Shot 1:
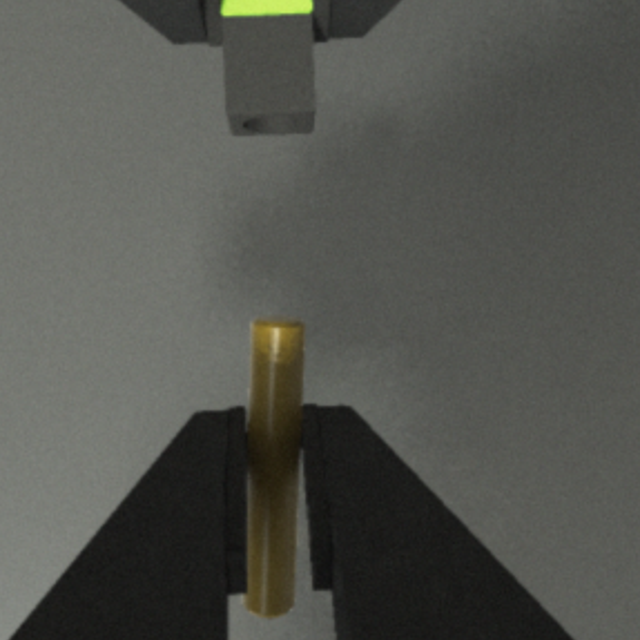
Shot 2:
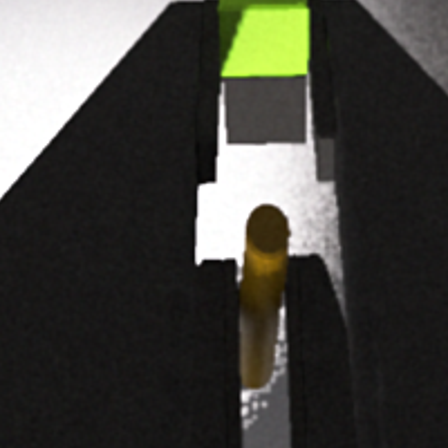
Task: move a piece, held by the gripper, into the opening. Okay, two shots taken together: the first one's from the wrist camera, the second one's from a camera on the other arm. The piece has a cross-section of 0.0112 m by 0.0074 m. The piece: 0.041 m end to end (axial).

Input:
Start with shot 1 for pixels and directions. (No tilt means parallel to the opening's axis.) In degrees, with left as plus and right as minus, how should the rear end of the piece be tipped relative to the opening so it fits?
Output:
-4.3°
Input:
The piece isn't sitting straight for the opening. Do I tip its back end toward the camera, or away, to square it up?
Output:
Toward
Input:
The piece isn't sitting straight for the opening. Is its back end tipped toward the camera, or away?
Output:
Away
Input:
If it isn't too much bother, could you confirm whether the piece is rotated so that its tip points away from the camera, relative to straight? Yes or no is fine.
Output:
No
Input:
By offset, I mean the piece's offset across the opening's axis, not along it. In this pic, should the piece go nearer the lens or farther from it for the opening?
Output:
Nearer
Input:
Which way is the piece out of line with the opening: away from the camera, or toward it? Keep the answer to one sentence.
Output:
It is out of line away from the camera.
